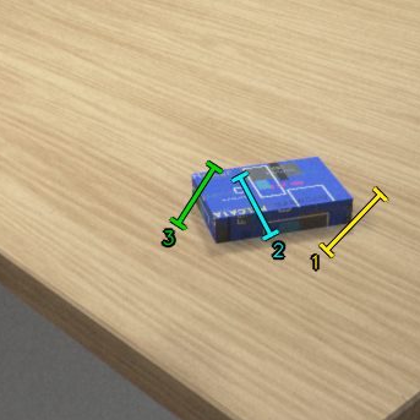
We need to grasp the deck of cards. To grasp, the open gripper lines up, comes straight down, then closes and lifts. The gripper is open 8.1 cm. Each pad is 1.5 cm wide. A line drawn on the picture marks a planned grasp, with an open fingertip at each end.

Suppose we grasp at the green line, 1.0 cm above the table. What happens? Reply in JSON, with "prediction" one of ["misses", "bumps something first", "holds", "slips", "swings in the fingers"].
{"prediction": "slips"}
